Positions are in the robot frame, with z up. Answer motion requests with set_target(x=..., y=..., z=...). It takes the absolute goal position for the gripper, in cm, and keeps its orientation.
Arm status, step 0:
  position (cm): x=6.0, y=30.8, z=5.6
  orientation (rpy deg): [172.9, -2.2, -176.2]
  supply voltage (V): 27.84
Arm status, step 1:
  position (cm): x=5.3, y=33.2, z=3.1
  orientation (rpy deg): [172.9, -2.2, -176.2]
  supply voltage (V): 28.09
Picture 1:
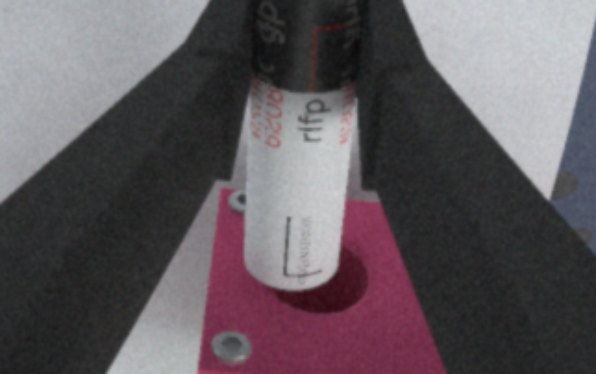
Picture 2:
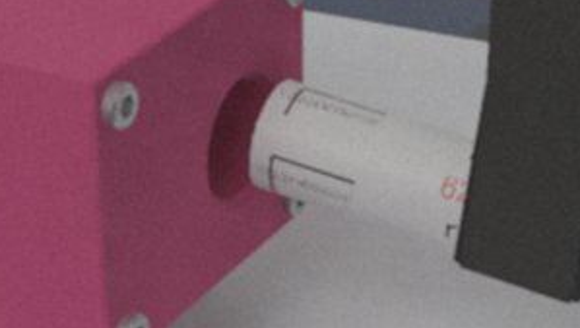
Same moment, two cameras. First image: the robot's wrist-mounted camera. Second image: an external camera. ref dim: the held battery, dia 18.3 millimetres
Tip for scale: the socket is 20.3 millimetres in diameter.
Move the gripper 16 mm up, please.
set_target(x=5.3, y=33.2, z=4.7)
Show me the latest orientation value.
[172.9, -2.2, -176.2]
